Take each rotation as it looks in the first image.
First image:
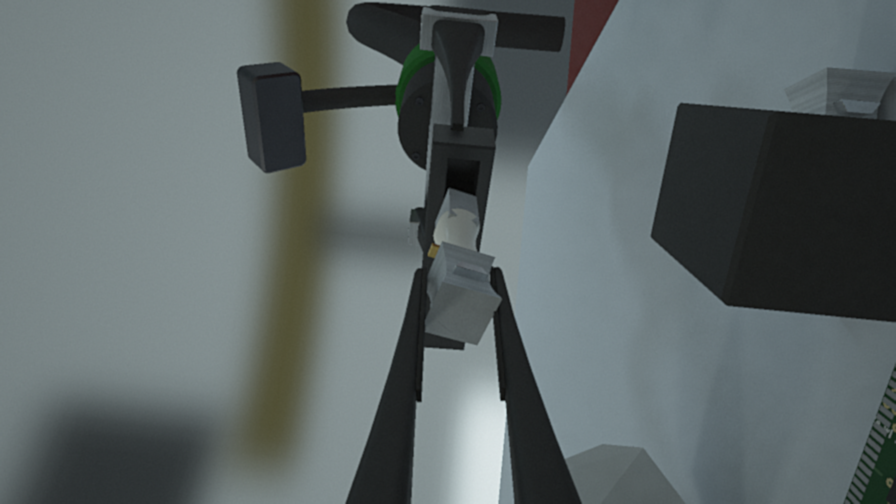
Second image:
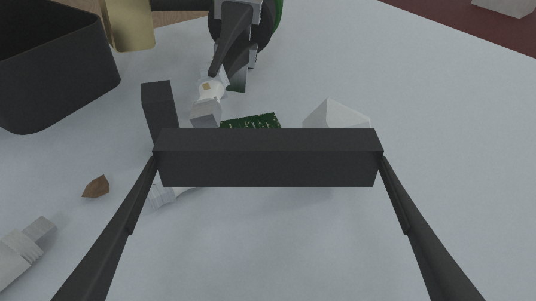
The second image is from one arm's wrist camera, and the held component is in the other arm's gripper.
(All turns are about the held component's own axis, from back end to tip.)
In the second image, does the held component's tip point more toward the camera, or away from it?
Toward

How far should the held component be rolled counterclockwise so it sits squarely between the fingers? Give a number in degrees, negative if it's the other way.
21
